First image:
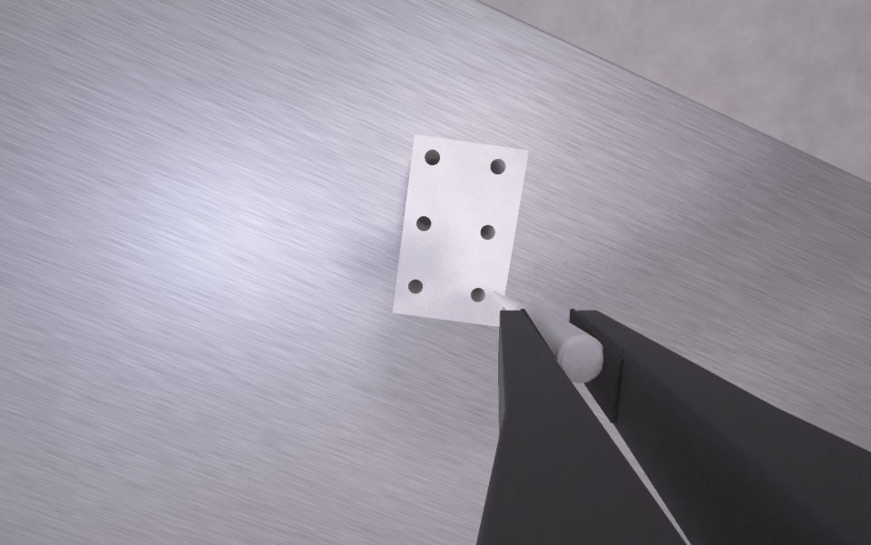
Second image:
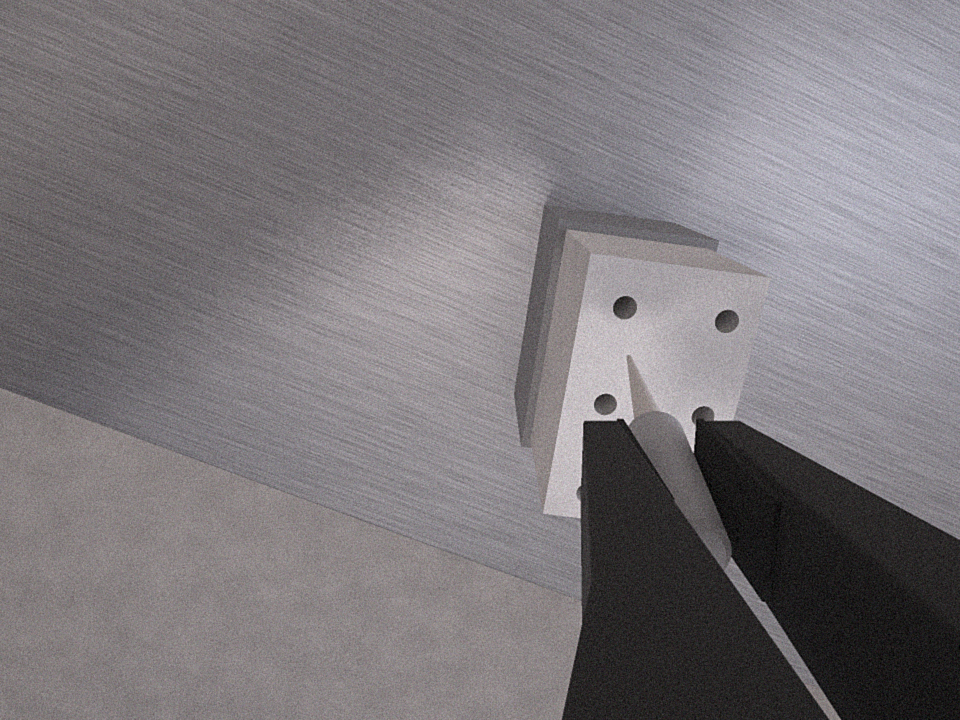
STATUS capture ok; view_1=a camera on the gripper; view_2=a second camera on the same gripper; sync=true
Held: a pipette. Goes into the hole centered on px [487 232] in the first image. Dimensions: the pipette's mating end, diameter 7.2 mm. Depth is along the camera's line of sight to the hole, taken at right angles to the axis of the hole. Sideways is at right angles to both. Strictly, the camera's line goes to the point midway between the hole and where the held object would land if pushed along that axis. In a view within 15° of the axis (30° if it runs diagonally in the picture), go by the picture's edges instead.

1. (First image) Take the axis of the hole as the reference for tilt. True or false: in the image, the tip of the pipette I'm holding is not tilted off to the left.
False
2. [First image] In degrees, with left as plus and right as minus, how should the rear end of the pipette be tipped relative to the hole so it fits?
+6°
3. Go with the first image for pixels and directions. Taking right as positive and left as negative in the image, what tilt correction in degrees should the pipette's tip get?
6°
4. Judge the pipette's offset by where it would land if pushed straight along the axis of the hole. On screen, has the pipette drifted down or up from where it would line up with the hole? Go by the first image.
Down
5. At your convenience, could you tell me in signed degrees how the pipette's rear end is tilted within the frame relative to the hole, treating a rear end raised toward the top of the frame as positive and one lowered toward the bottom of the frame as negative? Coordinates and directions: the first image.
+2°
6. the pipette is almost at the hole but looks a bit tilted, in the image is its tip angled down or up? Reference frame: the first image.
its tip is angled down.
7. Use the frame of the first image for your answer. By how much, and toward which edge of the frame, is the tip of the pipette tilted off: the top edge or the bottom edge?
2° toward the bottom edge
